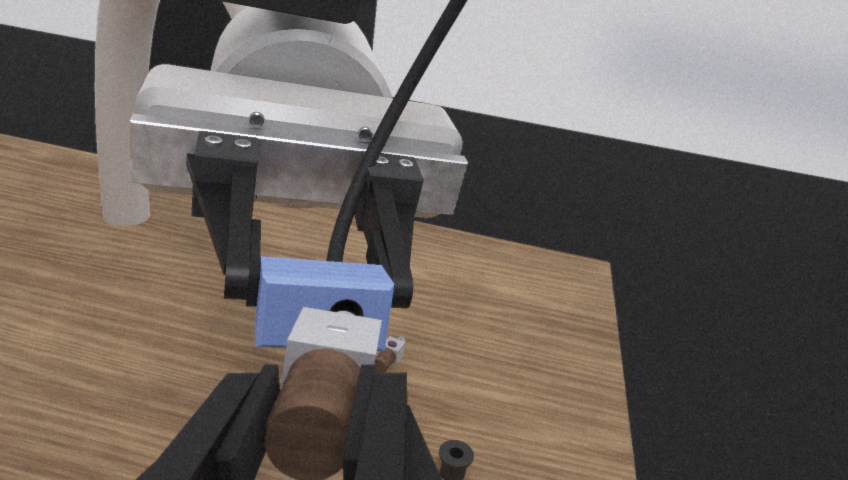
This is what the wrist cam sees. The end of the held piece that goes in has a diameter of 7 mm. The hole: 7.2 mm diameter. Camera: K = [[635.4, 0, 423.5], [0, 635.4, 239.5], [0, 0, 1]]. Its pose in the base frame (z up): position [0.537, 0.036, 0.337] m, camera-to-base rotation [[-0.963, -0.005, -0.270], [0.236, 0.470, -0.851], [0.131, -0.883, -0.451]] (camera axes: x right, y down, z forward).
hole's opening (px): (345, 316)
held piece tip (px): (343, 325)
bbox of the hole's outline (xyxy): [329, 300, 362, 331]
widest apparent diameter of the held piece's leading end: 33 px
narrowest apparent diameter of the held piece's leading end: 30 px
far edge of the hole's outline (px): (351, 329)
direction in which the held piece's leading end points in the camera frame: [0.00, -0.27, 0.96]
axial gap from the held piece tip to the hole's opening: 6.4 mm
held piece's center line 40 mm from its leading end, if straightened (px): (380, 425)
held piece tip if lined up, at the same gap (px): (350, 326)
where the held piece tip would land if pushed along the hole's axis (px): (339, 314)
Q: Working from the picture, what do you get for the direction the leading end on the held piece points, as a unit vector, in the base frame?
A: [-0.26, -0.95, -0.20]
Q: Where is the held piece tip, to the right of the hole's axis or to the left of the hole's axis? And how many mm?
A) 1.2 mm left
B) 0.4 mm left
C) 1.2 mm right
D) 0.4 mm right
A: A
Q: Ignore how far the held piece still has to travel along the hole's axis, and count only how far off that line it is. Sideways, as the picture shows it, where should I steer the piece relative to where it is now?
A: Further right
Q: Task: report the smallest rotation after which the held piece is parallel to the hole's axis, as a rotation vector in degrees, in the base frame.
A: [1, -3, 14]
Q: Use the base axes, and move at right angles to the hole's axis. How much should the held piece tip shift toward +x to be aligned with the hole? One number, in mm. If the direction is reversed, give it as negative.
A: -1.4
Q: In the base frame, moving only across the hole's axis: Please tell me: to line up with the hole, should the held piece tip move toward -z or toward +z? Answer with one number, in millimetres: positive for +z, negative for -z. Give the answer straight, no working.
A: -0.3
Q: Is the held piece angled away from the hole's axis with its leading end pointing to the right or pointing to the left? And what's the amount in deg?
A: right, 14.3 degrees
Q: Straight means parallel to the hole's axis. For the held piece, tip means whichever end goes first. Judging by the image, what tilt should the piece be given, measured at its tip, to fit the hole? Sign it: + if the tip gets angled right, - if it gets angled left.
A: -14.3°
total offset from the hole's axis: 1.4 mm
